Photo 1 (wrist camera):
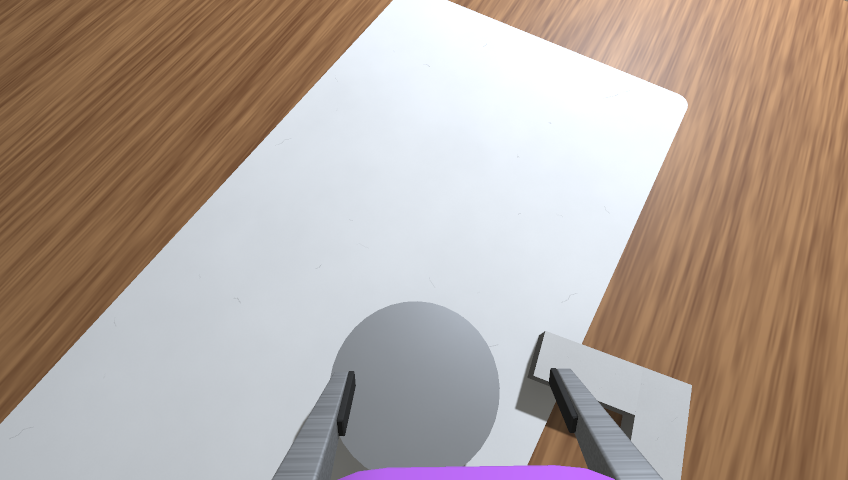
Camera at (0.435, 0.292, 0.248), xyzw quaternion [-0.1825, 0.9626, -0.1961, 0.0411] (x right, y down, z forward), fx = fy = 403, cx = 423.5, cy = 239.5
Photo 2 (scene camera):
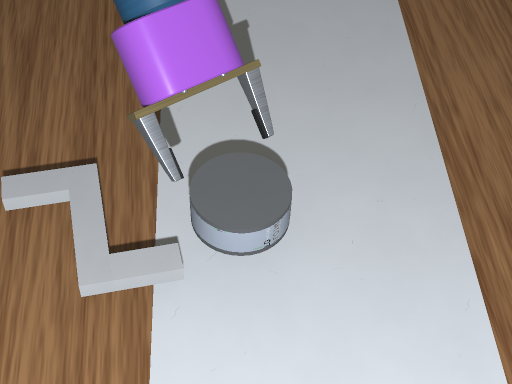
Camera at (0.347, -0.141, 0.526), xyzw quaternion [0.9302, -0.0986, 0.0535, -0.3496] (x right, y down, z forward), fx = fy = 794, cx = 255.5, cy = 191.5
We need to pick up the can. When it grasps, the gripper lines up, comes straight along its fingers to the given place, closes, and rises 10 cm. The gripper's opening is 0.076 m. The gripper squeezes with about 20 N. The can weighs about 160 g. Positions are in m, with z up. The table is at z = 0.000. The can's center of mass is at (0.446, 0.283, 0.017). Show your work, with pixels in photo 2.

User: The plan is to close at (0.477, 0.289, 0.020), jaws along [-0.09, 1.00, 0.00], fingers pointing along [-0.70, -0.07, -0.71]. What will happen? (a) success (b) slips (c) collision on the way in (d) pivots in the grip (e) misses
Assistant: Open fingertips: (261, 158) and (290, 222)
Their height above the table: 0.020 m
Way in: clear.
The fingers overlap it by 0.017 m from their tips.
They meet a corner or a slope.
That's too steep for friction to hold.
Answer: b
